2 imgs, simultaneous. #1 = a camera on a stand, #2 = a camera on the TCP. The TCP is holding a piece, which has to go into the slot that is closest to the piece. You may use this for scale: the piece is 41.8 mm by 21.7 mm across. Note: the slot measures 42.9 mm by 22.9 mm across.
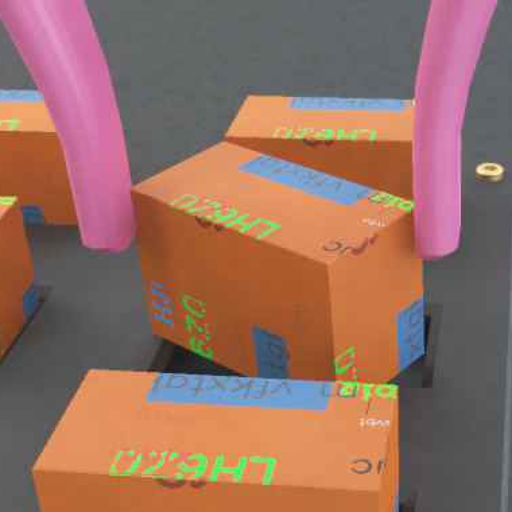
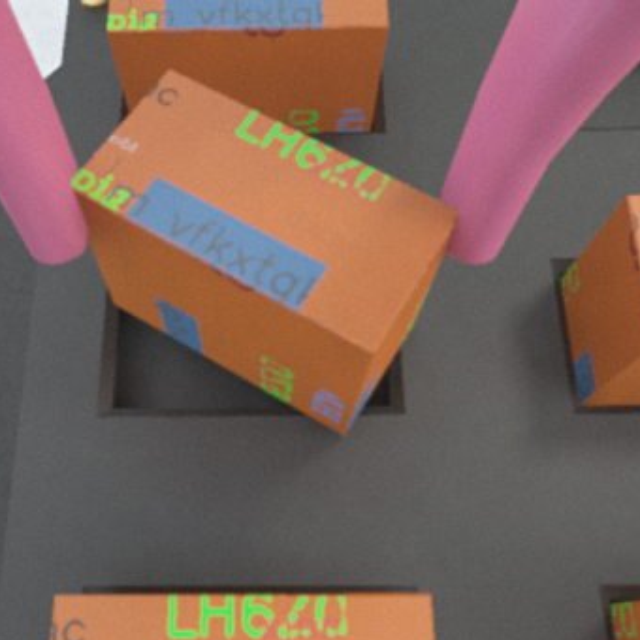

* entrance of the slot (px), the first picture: [300, 336]
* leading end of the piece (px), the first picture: [285, 344]
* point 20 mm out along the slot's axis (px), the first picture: [294, 231]
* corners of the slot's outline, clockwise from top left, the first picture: [194, 297], [431, 308], [420, 380], [160, 367]
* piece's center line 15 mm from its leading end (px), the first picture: [277, 266]
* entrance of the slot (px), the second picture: [250, 335]
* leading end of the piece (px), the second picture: [263, 314]
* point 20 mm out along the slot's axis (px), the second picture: [244, 267]
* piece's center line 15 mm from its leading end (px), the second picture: [263, 259]
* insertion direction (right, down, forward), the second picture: [0.02, 0.30, 0.95]
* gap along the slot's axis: 0.6 mm
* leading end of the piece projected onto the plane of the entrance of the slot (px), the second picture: [263, 316]
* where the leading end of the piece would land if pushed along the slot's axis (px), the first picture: [285, 346]
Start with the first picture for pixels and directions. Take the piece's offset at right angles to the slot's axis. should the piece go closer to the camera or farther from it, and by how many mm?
farther from the camera, 2.9 mm
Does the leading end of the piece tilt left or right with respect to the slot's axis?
right
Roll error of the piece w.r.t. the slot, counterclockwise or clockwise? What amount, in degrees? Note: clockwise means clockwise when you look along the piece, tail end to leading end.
32 degrees clockwise
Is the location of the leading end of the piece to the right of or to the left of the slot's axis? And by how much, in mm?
2.6 mm left
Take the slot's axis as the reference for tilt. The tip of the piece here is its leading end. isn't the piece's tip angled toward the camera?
no
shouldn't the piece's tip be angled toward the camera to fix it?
yes
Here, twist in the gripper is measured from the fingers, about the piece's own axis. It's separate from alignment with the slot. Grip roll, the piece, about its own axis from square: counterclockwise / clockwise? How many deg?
32 degrees clockwise
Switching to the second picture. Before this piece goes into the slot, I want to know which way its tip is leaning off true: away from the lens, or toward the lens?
Toward the lens
